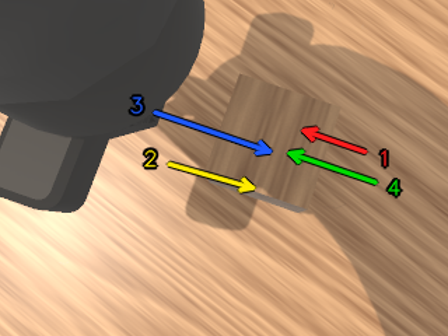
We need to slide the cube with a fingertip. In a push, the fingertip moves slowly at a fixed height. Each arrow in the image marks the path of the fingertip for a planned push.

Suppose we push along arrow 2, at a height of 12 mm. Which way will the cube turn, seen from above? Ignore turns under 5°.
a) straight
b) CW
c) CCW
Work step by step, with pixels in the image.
The push goes from (169, 164) to (252, 187).
In the image, it goes mostly right.
The center of mass is at (270, 147). Projected to the push's height, it's at (269, 151).
The push's line passes below the center of mass.
Pushing right, below the center of mass, turns it counterclockwise.
Answer: c
